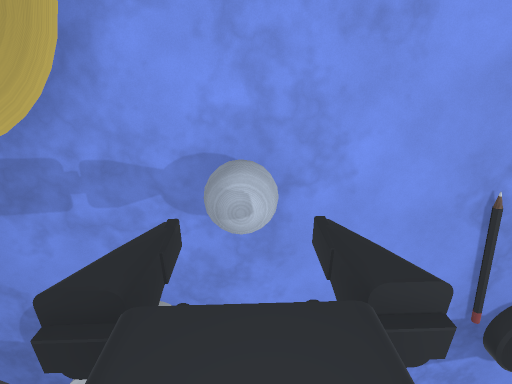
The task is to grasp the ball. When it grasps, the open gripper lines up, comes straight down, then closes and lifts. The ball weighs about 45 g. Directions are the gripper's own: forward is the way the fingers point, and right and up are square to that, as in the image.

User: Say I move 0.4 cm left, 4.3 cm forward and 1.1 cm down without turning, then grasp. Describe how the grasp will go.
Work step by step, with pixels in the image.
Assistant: Open fingertips: (190, 212) and (291, 211)
Their height above the table: 4.3 cm
Way in: clear.
The fingers overlap it by 0.9 cm from their tips.
They meet a corner or a slope.
That's too steep for friction to hold.
Answer: It slips out of the fingers as they lift.
